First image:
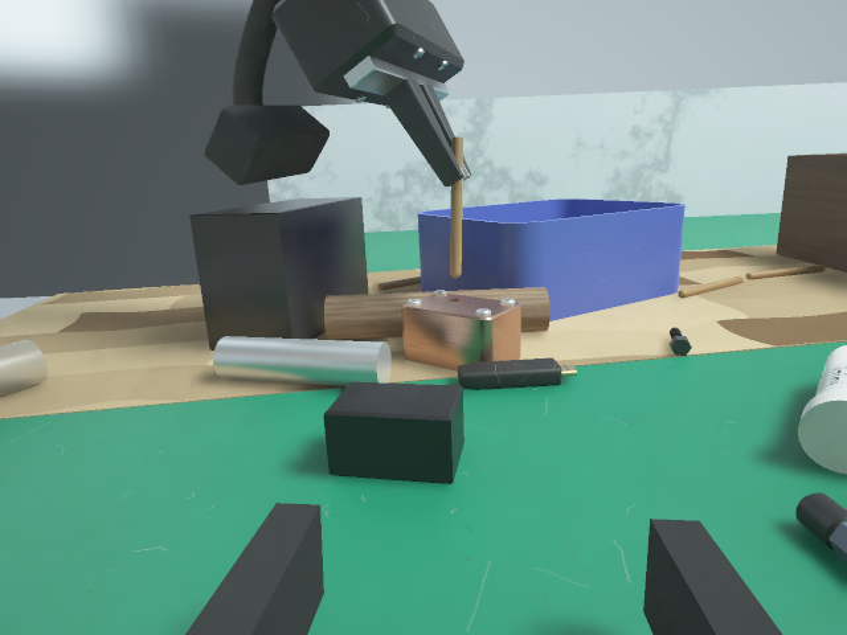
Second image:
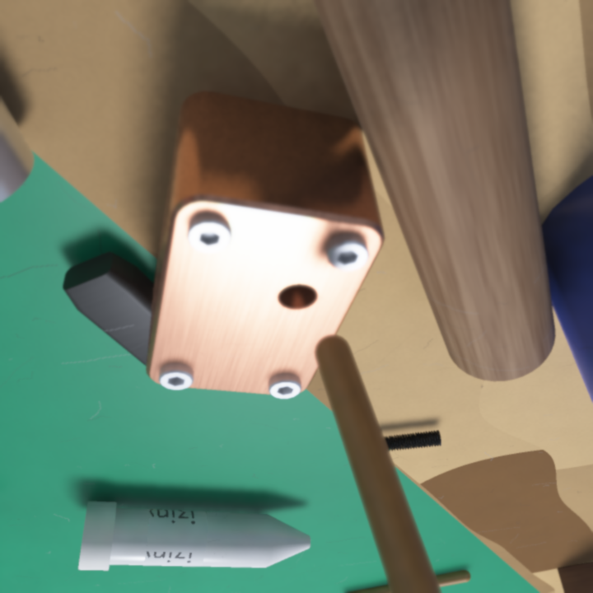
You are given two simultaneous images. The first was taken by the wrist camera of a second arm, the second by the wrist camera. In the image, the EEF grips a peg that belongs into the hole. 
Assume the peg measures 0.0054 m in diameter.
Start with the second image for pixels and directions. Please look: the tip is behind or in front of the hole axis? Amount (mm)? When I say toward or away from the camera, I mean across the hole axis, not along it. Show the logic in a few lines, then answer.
The second image: tip at (327, 338), hole at (297, 297)
The first image: tip at (455, 278), hole at (456, 300)
Let g be the gap along the axis, d the offset away from the second image's camera, and s the offset to the right in the second image
s ≈ 4.0 mm
In the second image it looks 6.6 mm out along the axis: 0.77 g + 0.64 d - 0.02 s = 6.6
In the first image it looks 0.0 mm across the axis (right is positive): 0.97 d + 0.26 s = 0.0
Solving: g = 9.6 mm, d = -1.1 mm
=> In front, 1.1 mm

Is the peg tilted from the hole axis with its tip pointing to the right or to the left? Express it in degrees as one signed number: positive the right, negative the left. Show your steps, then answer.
Tip at (327, 338)
30 mm back along its center line: (395, 533)
If it were straight, that would be at (352, 541)
The difference has a component of 43.8 px to the right
At about 8.35 px/mm, that's 43.8 / 8.35 = 5.2 mm
Its tail end leans asin(5.2 / 30) = 10° that way, so its tip points to the left
=> -10

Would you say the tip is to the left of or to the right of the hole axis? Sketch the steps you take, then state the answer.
Tip at (327, 338), hole at (297, 297)
Gap along the axis ≈ 9.5 mm
Pushed straight in, it lands at (321, 290)
Its miss has a component of 24.8 px to the right
Scale that way ≈ 6.26 px/mm
Offset = 24.8 / 6.26 = 4.0 mm
=> Right
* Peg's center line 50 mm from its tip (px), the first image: (457, 169)
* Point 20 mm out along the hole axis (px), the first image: (454, 257)
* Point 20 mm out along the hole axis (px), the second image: (307, 406)
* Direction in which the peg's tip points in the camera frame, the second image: [-0.24, -0.74, 0.63]
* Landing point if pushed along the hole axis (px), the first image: (456, 297)
